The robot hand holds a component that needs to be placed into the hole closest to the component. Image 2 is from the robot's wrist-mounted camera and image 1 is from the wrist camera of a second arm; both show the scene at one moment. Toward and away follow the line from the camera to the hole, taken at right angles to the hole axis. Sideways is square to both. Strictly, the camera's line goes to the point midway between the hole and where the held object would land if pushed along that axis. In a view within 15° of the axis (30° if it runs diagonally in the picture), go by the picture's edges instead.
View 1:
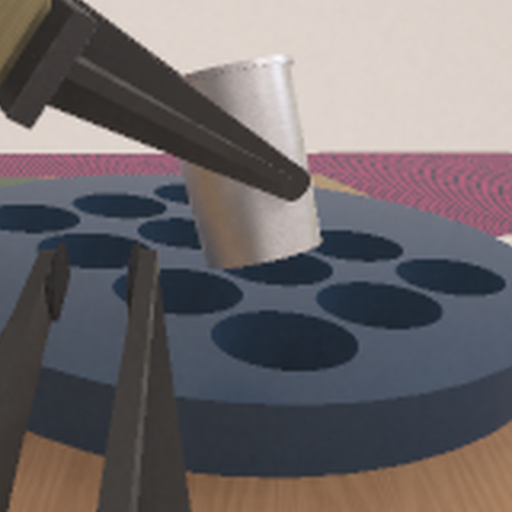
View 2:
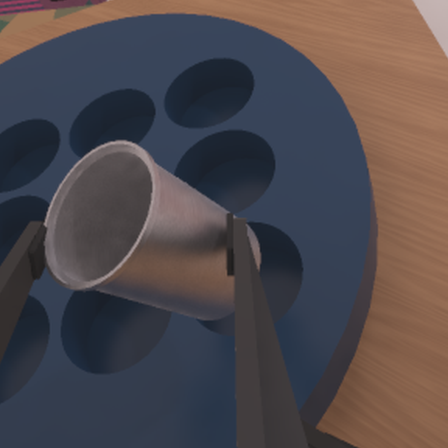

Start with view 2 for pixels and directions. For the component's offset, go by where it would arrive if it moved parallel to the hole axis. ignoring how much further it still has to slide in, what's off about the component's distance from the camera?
it's too close
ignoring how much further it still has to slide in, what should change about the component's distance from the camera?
make it farther
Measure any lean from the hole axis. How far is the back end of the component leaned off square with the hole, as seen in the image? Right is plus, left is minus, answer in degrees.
-20°
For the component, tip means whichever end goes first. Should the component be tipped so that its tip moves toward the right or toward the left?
Its tip should move toward the left.
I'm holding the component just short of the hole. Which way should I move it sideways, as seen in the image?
Right.
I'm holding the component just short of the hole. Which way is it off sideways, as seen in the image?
Left.
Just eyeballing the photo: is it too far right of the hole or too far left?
It's too far left.
